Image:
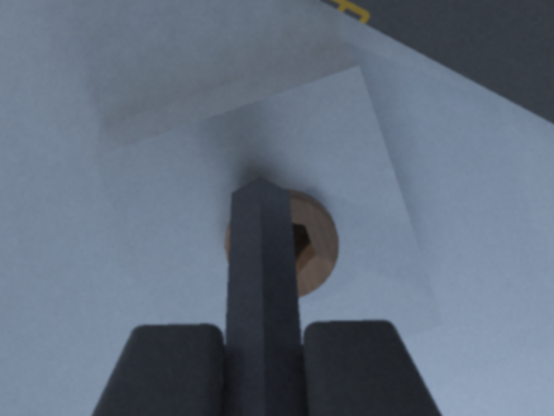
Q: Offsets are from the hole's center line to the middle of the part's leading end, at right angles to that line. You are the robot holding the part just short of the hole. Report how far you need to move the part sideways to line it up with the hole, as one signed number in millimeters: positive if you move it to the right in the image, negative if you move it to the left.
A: +1.7 mm

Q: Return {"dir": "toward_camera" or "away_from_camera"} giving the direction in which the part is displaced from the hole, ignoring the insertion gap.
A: {"dir": "toward_camera"}

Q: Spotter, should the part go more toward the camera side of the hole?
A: No

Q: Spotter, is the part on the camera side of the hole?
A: Yes

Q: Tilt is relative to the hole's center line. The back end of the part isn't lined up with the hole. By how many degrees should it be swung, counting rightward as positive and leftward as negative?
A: +3°

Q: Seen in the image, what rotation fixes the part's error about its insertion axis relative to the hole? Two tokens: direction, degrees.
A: anticlockwise 18

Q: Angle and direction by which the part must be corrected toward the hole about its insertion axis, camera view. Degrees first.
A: 18° counterclockwise
